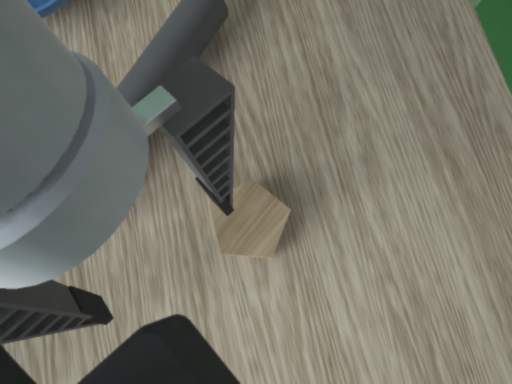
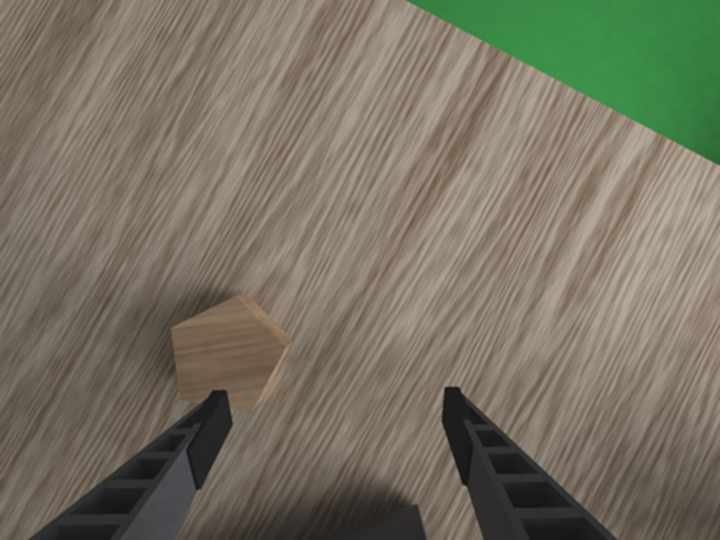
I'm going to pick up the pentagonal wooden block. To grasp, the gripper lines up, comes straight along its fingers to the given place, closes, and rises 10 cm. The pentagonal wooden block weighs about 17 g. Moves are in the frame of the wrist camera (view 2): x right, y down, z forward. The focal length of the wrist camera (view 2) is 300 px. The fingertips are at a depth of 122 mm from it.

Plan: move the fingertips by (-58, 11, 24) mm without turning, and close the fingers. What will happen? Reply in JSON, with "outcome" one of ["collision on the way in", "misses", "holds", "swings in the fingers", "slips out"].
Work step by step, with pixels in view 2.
Open fingertips: (132, 408) and (309, 405)
Their height above the table: 7 mm
Way in: clear.
The fingers overlap it by 6 mm from their tips.
They meet a corner or a slope.
That's too steep for friction to hold.
Answer: {"outcome": "slips out"}
